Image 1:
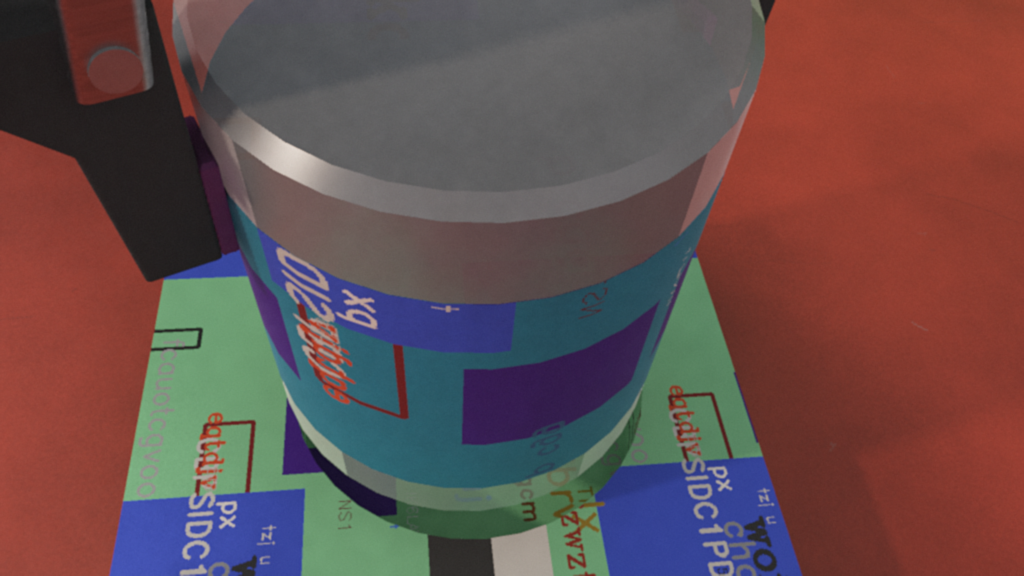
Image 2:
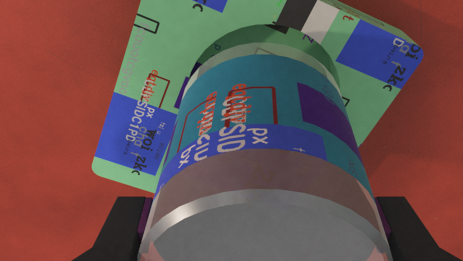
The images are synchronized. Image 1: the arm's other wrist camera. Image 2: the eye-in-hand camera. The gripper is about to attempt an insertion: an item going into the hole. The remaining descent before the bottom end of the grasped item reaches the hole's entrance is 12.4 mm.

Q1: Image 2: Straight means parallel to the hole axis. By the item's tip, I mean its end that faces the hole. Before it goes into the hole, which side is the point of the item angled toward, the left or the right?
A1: It's angled toward the right.
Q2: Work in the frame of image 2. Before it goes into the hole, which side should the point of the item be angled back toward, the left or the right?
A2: It should be angled back toward the left.
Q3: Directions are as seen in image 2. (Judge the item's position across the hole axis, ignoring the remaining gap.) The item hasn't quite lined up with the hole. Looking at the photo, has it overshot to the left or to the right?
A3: It has overshot to the left.
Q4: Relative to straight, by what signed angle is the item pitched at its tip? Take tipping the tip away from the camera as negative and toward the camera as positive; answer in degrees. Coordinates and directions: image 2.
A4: +4°
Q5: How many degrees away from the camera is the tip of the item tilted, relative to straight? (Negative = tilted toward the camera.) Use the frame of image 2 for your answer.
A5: -4°
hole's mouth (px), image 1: (470, 375)
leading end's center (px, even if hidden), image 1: (465, 341)
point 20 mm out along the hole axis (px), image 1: (473, 311)
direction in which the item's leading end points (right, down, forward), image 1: [-0.06, 0.57, 0.82]
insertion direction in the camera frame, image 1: [-0.06, 0.64, 0.76]
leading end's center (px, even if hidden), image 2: (260, 114)
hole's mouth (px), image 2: (262, 99)
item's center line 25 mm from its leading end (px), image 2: (261, 153)
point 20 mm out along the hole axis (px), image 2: (266, 123)
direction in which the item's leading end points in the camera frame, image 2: [0.05, -0.60, 0.80]
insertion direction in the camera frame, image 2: [0.00, -0.53, 0.85]
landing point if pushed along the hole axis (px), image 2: (258, 100)
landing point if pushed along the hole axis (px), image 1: (463, 380)
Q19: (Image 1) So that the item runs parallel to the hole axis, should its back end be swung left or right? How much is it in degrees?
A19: 0°
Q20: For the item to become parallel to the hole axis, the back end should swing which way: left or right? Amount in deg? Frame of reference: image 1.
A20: 0°
